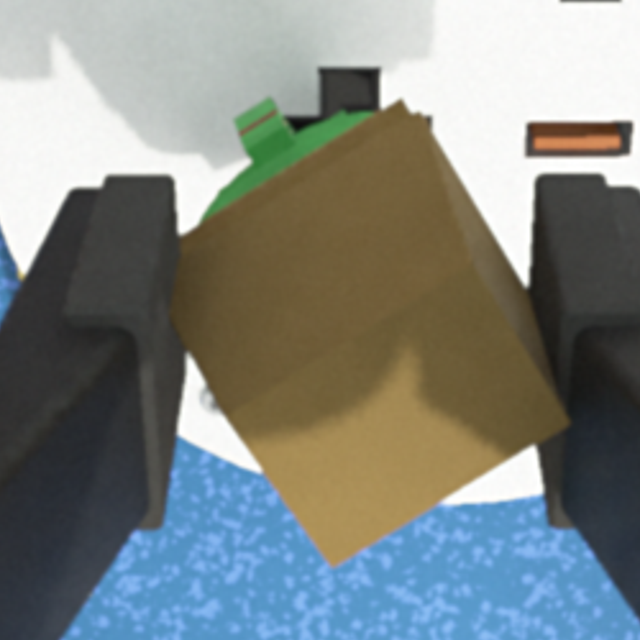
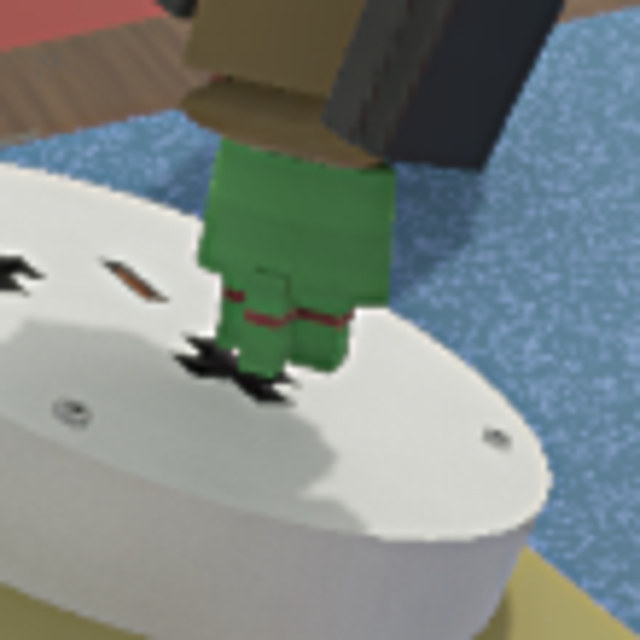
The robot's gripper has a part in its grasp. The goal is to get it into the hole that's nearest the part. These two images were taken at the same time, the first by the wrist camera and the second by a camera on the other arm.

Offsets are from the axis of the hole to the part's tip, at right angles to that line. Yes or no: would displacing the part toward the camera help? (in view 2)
No

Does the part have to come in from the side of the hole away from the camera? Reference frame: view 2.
No

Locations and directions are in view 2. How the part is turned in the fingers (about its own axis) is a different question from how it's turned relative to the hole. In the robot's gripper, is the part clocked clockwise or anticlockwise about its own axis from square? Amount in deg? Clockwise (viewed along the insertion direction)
31° anticlockwise

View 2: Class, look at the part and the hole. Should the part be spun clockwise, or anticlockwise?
clockwise

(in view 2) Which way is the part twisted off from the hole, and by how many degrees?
Counterclockwise, 29°

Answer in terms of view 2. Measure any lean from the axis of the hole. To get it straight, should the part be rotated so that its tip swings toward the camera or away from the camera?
Toward the camera

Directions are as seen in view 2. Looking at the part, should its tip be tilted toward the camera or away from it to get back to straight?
toward

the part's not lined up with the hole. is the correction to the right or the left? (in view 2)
to the left

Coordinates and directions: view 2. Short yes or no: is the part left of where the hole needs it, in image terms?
No

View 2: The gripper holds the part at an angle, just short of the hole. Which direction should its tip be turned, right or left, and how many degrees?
Left, 14 degrees
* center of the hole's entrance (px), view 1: (350, 142)
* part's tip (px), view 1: (290, 166)
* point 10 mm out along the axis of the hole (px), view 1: (352, 186)
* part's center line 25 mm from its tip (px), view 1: (323, 242)
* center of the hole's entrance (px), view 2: (235, 369)
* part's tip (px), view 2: (280, 355)
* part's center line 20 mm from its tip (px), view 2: (300, 205)
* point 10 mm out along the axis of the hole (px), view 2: (263, 300)
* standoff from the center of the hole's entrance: 5.6 mm
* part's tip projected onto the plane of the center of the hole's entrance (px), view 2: (263, 394)
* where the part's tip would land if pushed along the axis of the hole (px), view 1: (290, 142)

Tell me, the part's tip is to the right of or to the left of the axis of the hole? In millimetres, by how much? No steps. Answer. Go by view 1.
6.7 mm left
